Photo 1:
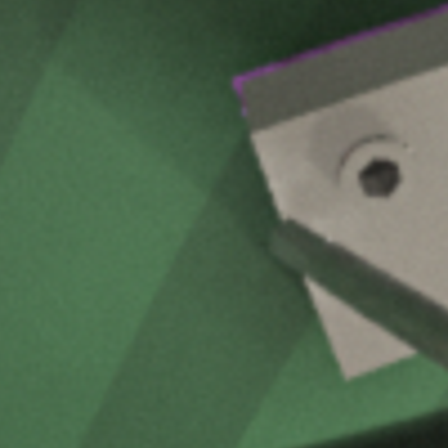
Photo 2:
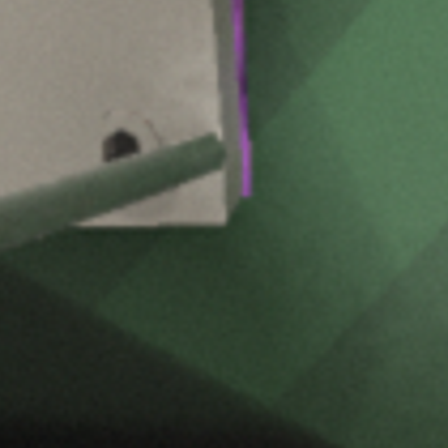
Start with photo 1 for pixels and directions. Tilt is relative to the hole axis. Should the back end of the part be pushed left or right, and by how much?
Left, 22°

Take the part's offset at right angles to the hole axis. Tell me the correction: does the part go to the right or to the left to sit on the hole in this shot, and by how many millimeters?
To the right, 13 millimeters

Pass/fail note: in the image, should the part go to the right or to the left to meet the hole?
To the right

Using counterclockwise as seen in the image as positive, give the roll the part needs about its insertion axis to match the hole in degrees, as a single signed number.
20
